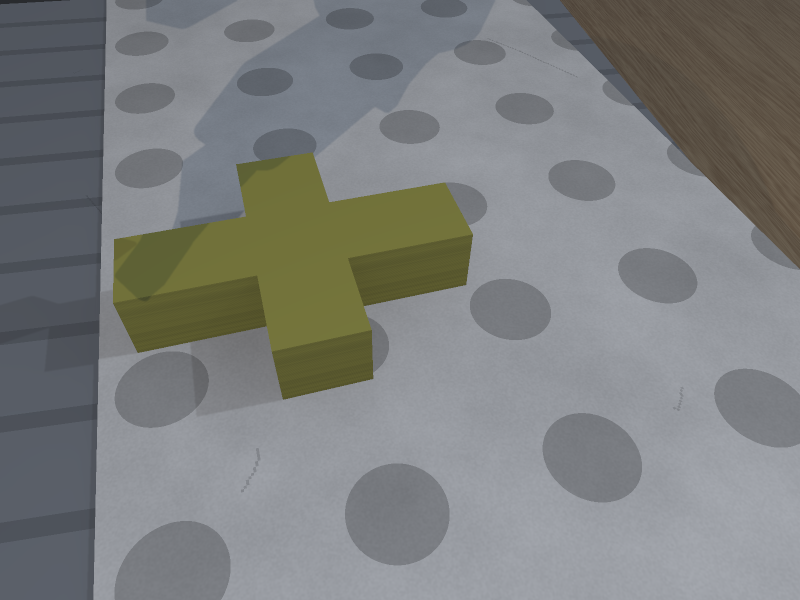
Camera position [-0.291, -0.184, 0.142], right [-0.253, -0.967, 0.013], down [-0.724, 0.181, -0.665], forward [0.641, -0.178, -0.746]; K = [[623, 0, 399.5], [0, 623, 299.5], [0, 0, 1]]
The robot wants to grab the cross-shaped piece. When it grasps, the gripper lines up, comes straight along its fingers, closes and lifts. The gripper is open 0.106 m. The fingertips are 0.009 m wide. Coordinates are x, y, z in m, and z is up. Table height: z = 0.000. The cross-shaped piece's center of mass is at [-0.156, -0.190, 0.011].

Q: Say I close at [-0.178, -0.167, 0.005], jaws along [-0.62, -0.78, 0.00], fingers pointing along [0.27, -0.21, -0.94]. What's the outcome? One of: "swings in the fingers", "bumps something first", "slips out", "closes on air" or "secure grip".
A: slips out
